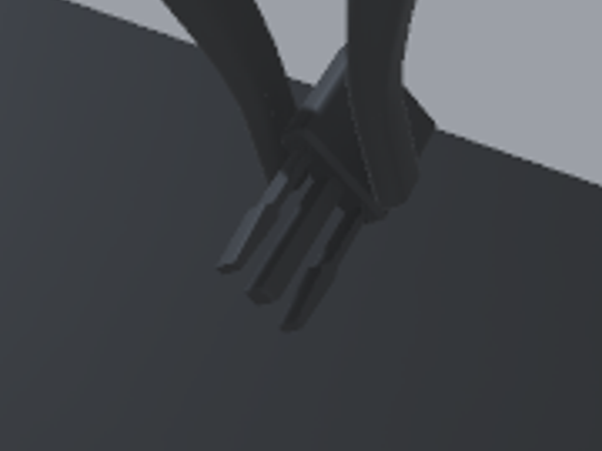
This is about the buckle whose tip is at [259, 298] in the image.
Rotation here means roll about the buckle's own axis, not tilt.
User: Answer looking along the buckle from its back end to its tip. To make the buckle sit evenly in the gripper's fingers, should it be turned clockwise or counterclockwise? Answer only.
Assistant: counterclockwise
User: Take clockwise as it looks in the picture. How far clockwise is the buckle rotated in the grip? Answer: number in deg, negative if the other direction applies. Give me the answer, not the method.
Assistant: -31
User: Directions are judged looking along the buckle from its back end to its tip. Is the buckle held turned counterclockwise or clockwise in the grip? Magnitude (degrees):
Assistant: 31° clockwise
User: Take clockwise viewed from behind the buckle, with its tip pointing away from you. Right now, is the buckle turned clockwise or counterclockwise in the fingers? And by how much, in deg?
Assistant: 31° clockwise
